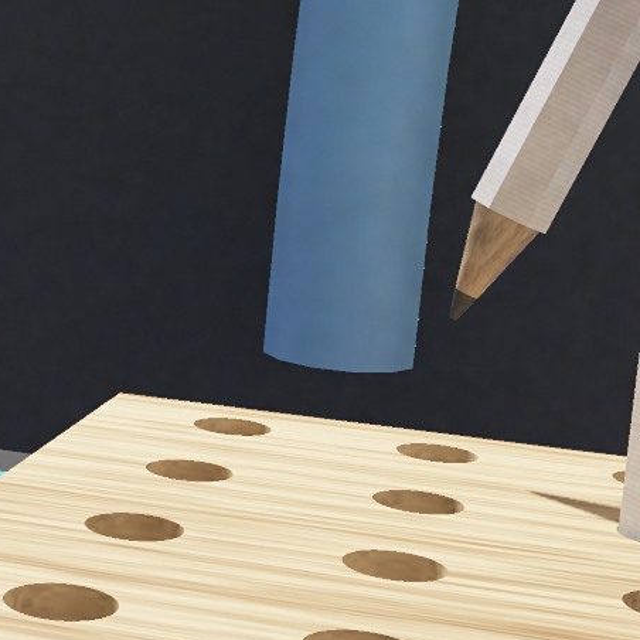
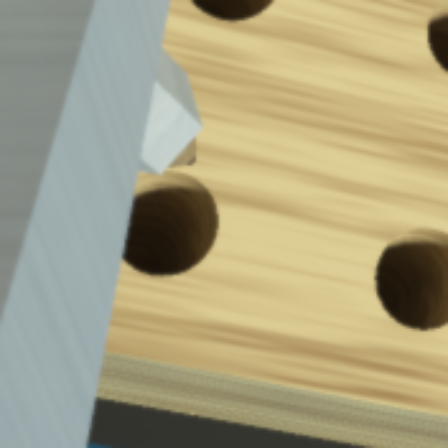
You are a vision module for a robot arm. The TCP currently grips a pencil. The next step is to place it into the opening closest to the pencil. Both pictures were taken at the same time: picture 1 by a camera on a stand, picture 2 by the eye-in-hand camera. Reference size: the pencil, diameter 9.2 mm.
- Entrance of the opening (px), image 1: (436, 453)
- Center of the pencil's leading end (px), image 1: (452, 318)
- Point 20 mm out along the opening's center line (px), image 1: (454, 285)
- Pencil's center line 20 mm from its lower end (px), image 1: (536, 162)
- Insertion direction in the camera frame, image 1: [-0.07, 0.99, 0.15]
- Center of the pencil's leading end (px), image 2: (190, 159)
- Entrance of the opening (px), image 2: (165, 223)
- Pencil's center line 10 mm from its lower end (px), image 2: (156, 129)
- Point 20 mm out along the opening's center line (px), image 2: (191, 183)
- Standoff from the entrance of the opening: 16.5 mm
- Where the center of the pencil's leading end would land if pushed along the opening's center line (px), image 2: (168, 194)
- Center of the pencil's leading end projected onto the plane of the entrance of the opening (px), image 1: (438, 457)
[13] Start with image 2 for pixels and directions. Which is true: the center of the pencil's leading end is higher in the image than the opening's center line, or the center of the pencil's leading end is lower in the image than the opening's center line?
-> Higher
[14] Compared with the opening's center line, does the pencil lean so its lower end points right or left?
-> Right
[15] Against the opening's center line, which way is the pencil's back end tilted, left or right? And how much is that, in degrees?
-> Left, 22°
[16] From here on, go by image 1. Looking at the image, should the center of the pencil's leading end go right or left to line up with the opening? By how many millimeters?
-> Left, 0.2 mm
